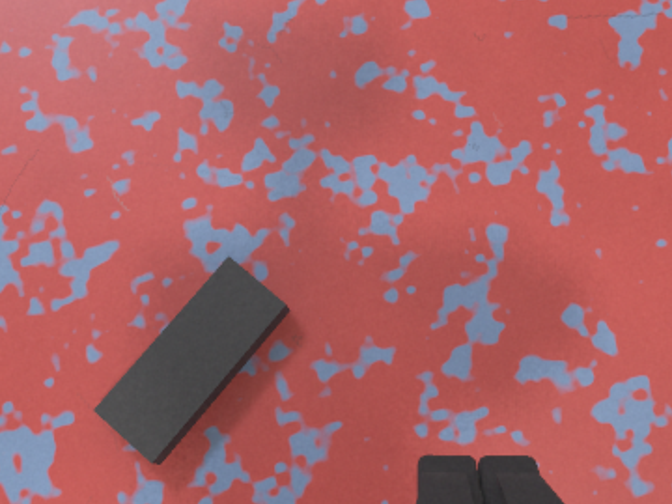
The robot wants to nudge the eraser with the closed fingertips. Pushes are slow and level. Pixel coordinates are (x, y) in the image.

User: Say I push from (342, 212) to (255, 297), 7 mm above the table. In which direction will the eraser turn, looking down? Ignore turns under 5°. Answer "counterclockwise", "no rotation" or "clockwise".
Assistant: no rotation
